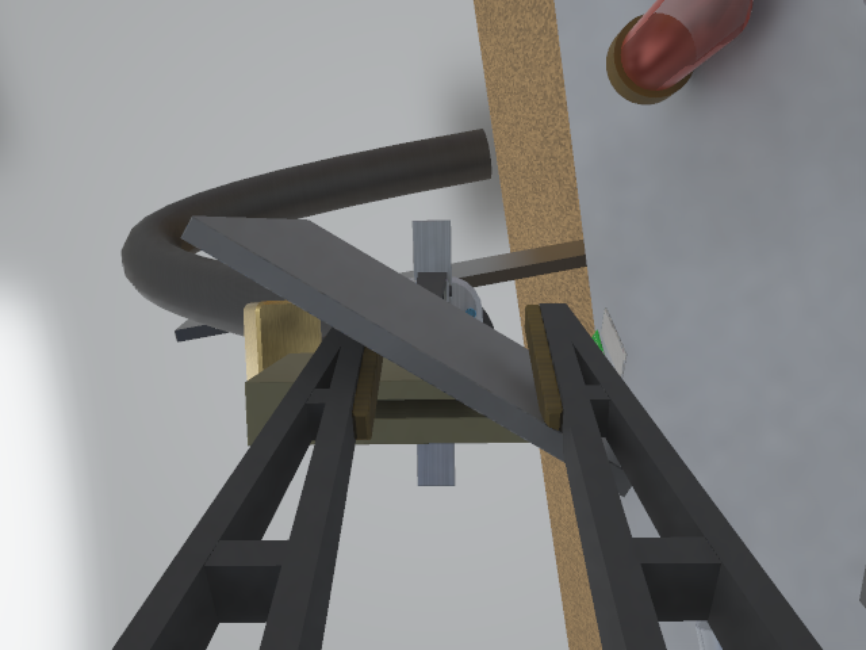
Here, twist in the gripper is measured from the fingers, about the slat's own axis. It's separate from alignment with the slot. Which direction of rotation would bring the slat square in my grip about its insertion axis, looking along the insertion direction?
Counterclockwise
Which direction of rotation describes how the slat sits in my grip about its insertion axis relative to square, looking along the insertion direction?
Clockwise
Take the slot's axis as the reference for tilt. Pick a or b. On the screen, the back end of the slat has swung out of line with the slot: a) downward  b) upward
a
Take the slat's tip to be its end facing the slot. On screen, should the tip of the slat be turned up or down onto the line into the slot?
down
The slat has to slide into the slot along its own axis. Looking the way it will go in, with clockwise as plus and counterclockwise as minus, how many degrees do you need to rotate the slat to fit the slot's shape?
-32°
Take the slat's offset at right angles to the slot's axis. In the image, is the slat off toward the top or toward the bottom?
Top
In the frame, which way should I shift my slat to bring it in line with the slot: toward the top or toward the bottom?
bottom
